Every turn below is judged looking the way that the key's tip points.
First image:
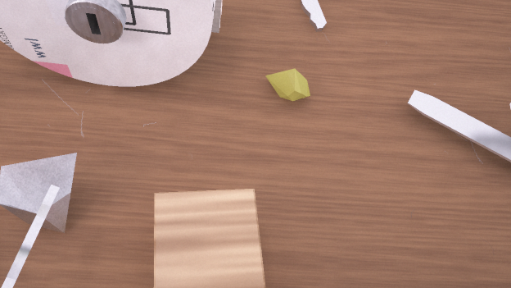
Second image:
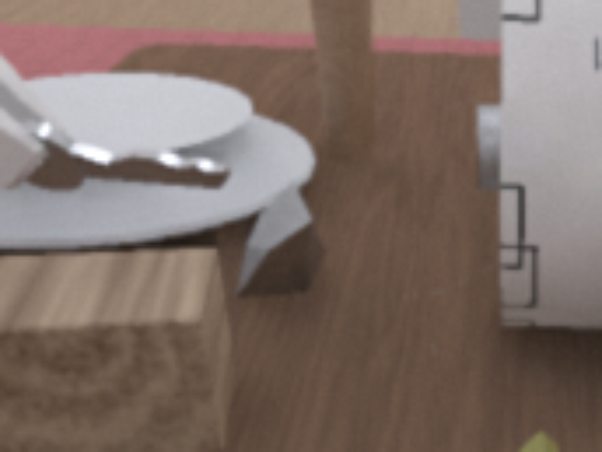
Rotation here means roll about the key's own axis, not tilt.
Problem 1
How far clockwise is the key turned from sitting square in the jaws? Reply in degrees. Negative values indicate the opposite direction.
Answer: 24
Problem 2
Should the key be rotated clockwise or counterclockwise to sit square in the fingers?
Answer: counterclockwise
